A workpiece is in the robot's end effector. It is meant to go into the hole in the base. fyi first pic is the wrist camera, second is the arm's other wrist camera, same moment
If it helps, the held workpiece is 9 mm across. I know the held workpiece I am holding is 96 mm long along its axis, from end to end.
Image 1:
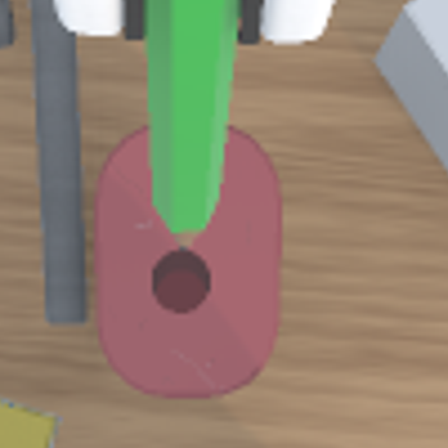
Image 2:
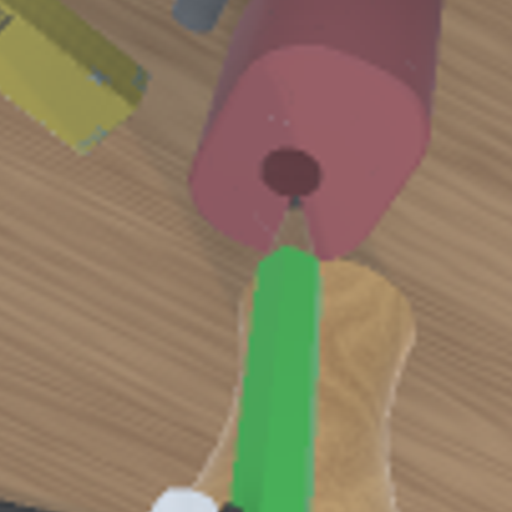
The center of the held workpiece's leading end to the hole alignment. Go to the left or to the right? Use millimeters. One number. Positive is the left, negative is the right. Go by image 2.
1.5

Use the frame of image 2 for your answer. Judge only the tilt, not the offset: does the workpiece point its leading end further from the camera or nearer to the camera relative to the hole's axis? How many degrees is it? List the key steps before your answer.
Leading end at x=296, y=198
50 mm back along its center line: x=278, y=418
If it were straight, that would be at x=239, y=469
The difference has a component of 51.7 px nearer to the camera
At about 5.7 px/mm, that's 51.7 / 5.7 = 9.1 mm
Its rear end leans asin(9.1 / 50) = 10° that way, so its leading end points further from the camera
So: Further, 10 degrees

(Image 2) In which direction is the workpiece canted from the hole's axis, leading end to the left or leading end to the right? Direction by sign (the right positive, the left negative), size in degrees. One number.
-3
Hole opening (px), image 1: x=181, y=281
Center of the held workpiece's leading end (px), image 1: x=184, y=248
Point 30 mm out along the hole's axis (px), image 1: x=181, y=262
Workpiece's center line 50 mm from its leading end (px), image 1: x=189, y=105
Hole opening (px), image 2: x=291, y=173
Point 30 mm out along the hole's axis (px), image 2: x=260, y=310
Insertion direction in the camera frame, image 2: [0.15, -0.62, 0.77]
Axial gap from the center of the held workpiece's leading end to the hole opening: 9.7 mm
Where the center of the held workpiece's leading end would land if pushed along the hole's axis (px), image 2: x=304, y=157
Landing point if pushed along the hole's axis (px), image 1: x=184, y=255
